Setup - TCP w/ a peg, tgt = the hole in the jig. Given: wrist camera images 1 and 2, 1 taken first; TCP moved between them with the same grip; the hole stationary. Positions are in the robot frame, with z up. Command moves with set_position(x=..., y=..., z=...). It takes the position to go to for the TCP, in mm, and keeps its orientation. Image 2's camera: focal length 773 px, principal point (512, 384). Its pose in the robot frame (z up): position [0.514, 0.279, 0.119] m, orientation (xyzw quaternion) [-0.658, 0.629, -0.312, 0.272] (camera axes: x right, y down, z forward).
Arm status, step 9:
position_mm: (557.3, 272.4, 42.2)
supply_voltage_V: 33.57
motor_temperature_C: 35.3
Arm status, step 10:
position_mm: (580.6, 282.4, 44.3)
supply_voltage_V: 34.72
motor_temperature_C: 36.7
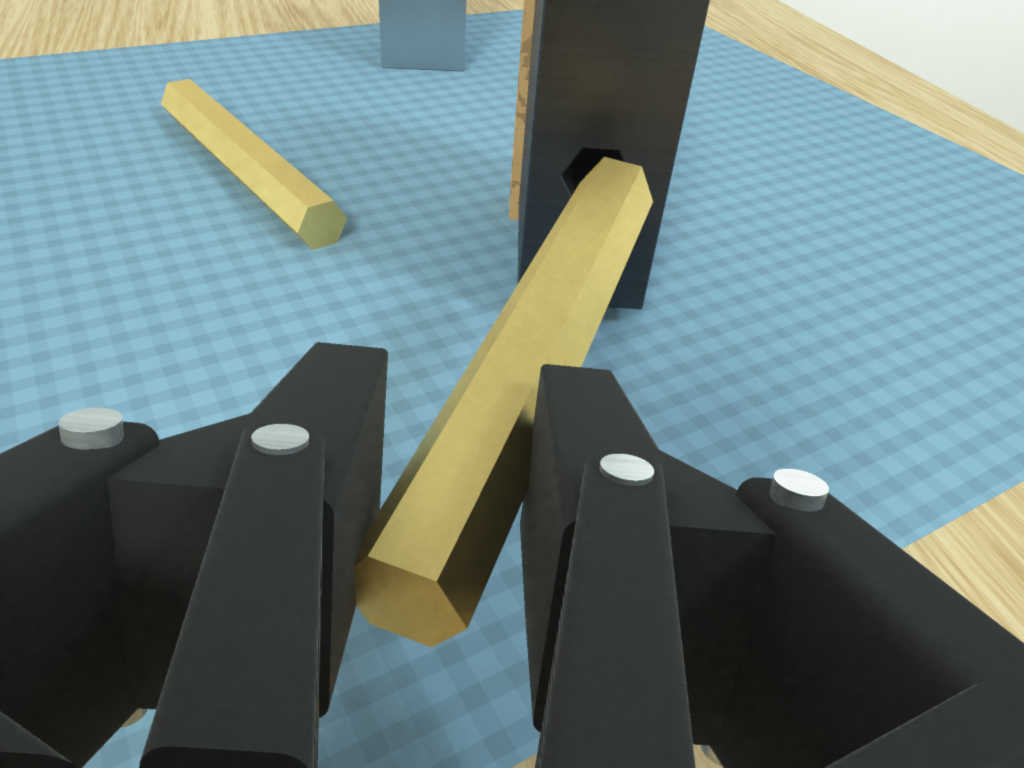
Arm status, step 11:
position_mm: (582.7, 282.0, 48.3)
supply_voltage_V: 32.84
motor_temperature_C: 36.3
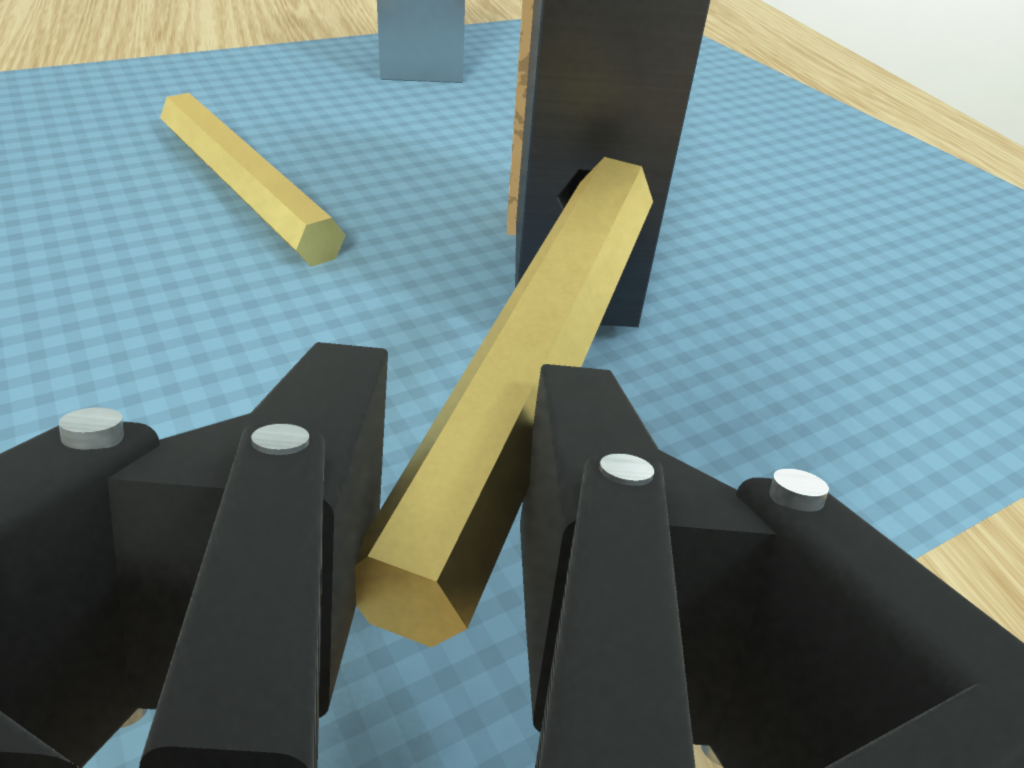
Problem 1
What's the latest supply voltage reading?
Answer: 32.84 V
